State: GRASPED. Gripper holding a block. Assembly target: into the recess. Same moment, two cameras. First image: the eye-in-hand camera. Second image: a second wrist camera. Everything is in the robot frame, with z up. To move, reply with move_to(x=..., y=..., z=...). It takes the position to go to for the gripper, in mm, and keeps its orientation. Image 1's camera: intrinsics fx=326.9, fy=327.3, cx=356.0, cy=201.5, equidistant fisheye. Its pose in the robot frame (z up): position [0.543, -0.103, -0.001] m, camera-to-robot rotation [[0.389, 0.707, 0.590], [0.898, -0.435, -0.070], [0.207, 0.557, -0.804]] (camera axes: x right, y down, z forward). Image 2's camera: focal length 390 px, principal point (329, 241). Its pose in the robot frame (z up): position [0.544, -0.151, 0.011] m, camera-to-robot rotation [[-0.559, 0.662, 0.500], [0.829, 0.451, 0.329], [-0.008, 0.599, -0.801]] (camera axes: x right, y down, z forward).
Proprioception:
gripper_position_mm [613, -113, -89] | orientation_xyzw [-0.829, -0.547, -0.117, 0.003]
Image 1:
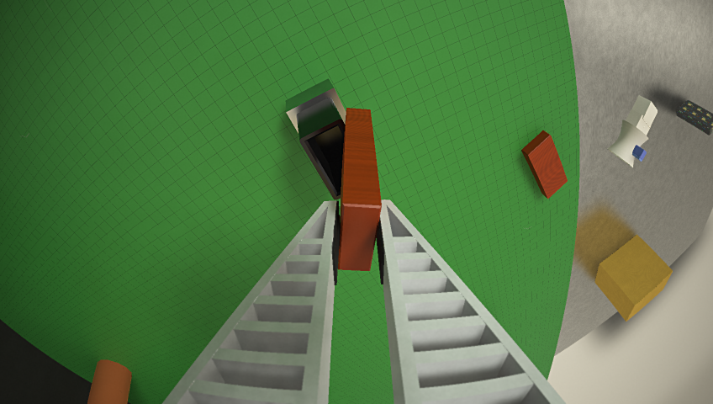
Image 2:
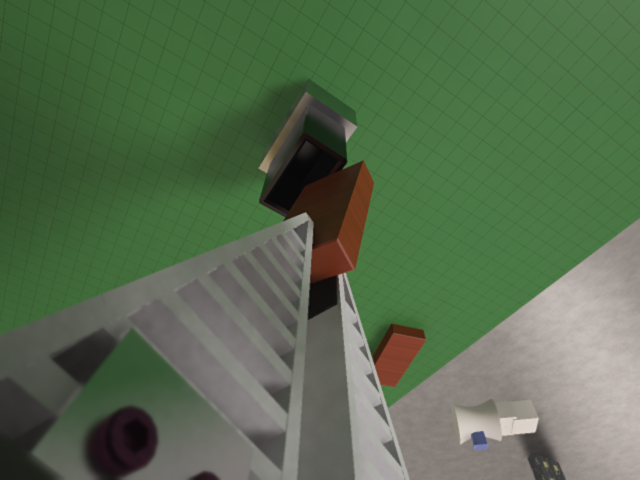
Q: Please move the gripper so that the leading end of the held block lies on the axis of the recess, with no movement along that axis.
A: move_to(x=623, y=-127, z=-89)

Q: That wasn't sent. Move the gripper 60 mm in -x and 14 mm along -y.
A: move_to(x=553, y=-127, z=-89)
